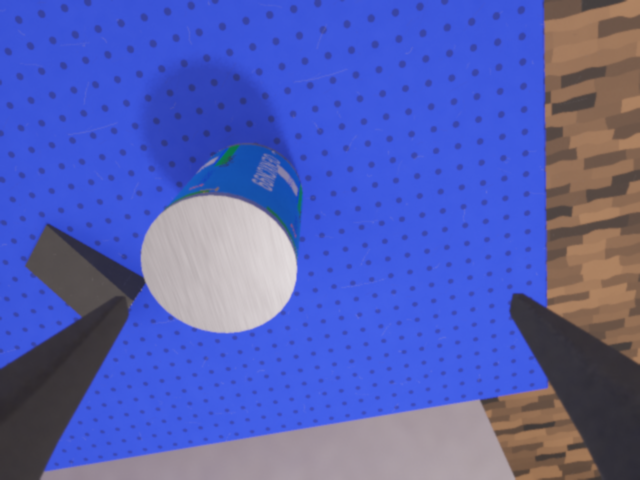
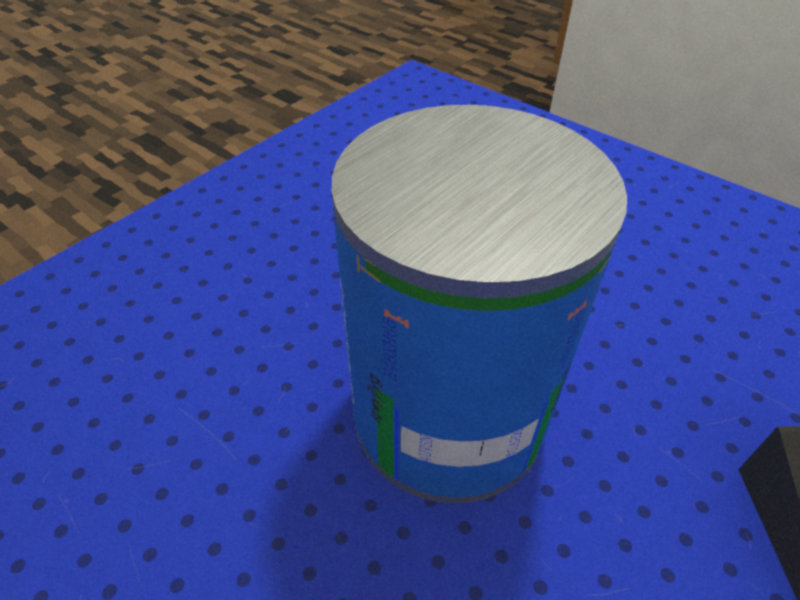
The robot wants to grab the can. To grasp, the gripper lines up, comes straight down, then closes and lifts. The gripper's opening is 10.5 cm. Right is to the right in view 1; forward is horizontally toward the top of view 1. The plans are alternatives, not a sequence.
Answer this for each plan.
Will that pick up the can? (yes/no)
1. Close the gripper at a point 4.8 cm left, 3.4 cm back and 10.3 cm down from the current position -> yes
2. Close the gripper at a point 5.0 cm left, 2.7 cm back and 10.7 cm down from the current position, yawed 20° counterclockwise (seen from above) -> yes
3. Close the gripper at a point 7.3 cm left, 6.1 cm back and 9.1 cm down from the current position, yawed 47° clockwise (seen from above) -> no
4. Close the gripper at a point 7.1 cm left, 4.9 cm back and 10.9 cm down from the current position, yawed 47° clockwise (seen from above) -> no
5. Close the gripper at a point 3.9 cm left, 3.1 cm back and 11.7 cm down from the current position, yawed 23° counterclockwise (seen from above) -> yes
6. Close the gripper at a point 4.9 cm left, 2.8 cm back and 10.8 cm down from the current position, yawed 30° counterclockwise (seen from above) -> yes
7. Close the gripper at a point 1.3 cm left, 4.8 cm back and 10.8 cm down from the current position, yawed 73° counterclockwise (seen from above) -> no
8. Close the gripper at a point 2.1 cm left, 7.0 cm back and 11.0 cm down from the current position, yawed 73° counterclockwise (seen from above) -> no
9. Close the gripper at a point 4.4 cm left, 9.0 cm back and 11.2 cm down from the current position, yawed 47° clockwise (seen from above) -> no
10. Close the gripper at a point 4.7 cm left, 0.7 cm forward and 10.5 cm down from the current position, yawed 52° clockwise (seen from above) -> no
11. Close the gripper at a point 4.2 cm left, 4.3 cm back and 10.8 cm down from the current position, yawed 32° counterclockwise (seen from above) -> yes
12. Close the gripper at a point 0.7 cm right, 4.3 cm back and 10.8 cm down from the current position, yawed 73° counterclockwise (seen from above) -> no
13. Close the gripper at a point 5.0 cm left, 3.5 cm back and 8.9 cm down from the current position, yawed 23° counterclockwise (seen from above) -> yes
